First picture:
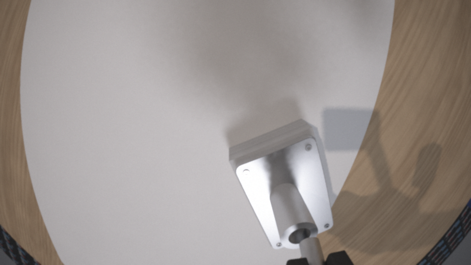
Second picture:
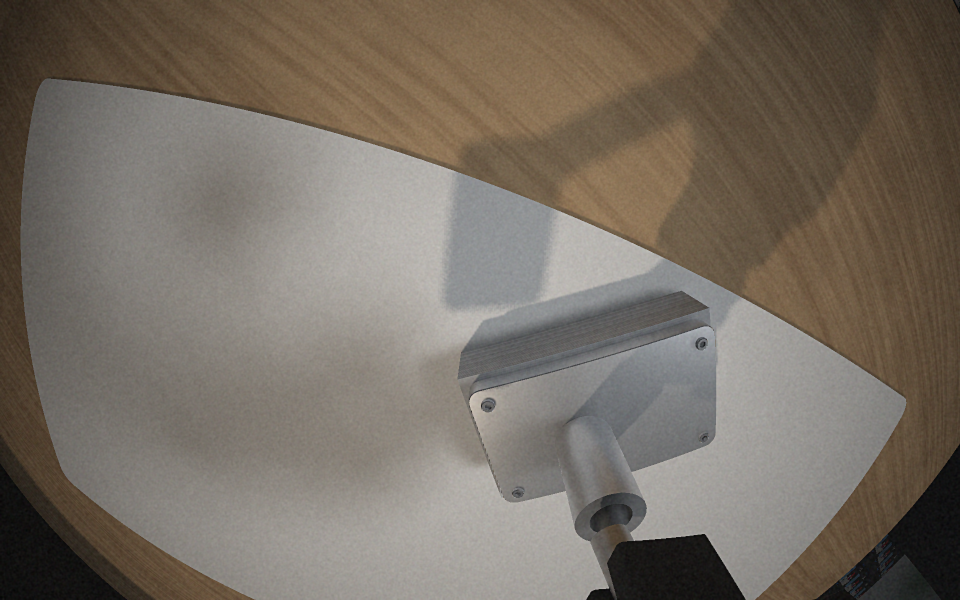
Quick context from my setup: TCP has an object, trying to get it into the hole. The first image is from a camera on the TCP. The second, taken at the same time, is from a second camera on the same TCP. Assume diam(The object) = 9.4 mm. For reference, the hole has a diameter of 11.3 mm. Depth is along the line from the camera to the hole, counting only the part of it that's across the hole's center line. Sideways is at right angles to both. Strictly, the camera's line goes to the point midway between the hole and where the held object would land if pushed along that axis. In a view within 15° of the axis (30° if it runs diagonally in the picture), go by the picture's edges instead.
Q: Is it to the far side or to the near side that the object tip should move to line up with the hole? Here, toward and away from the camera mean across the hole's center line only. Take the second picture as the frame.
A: Far side
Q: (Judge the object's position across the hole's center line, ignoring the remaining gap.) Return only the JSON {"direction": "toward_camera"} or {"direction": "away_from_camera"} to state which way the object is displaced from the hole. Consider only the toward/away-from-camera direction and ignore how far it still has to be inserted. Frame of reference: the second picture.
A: {"direction": "toward_camera"}
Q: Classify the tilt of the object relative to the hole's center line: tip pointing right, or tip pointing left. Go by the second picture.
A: Left
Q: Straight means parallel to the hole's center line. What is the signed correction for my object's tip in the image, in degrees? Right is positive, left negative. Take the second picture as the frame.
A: 6°
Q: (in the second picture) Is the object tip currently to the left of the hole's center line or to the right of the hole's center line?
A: Left
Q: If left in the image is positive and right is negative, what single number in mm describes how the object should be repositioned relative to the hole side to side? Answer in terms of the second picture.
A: -1.7 mm
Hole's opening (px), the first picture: (299, 236)
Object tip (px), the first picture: (309, 242)
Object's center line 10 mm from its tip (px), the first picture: (313, 261)
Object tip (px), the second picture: (609, 536)
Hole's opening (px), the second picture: (611, 519)
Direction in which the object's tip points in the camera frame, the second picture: [-0.14, -0.36, 0.92]
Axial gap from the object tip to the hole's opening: 7.5 mm
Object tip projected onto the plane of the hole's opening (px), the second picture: (602, 514)
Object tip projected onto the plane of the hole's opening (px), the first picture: (304, 231)
